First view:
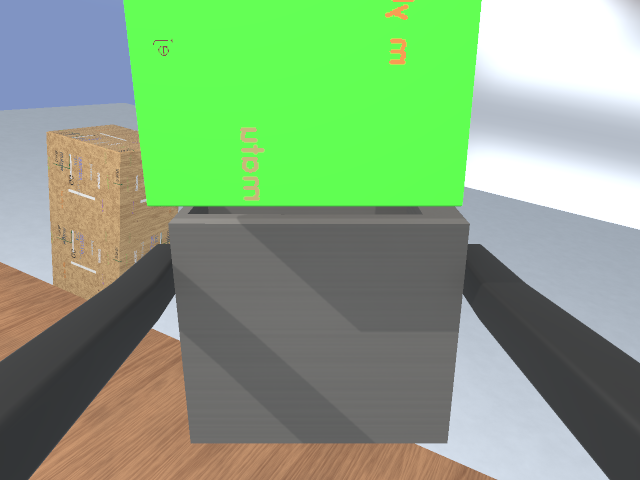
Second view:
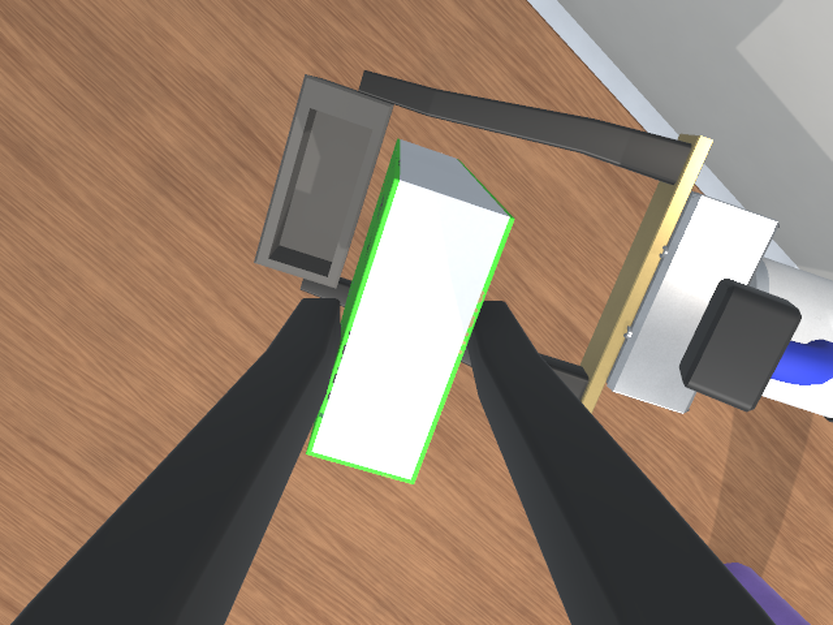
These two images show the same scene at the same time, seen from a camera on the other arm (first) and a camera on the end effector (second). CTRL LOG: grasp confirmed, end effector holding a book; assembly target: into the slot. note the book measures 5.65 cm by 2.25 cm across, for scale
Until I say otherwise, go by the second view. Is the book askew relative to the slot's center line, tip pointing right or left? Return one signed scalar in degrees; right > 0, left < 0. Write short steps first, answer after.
Tip at [402, 226]
50 mm back along its center line: [403, 257]
If it were straight, that would be at [403, 257]
The difference has a component of 0.3 px left
At about 3.49 px/mm, that's 0.3 / 3.49 = 0.1 mm
Its rear end leans asin(0.1 / 50) = 0° that way
Answer: 0

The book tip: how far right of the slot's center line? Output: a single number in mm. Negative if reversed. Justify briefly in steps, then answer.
Tip at [402, 226], slot at [319, 195]
Gap along the axis ≈ 11.0 mm
Pushed straight in, it lands at [402, 220]
Its miss has a component of 82.9 px right
Scale that way ≈ 2.71 px/mm
Offset = 82.9 / 2.71 = 30.6 mm
Answer: +30.6

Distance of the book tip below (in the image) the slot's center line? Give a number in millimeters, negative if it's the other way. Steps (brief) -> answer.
Tip at [402, 226], slot at [319, 195]
Gap along the axis ≈ 11.0 mm
Pushed straight in, it lands at [402, 220]
Its miss has a component of 25.2 px down in the image
Scale that way ≈ 2.71 px/mm
Offset = 25.2 / 2.71 = 9.3 mm
Answer: +9.3

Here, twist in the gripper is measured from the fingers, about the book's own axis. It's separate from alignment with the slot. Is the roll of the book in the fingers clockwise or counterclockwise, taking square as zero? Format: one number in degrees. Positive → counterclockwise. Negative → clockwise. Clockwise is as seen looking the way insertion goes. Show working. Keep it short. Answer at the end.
Across its tip, its midline runs from [372, 216] to [432, 235]
Square in the fingers, that would run from [371, 225] to [434, 226]
So it's rolled about 17° clockwise
Answer: -17
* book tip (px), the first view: [306, 191]
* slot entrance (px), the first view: [306, 201]
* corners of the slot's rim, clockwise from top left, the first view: [206, 190], [407, 190], [422, 214], [187, 214]
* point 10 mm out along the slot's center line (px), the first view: [305, 163]
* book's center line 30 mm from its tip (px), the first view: [304, 29]
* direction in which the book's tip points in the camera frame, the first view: [0.00, 0.94, 0.34]
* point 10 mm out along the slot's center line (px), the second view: [315, 199]
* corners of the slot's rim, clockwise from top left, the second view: [309, 107], [372, 129], [327, 277], [268, 258]
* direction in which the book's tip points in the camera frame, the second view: [-0.02, -0.30, 0.95]
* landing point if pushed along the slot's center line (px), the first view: [306, 242]

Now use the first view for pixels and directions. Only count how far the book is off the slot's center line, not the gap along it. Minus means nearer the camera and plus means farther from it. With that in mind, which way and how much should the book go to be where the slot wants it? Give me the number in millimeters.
+31.9 mm

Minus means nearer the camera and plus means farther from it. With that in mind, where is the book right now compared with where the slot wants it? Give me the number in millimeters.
-31.9 mm
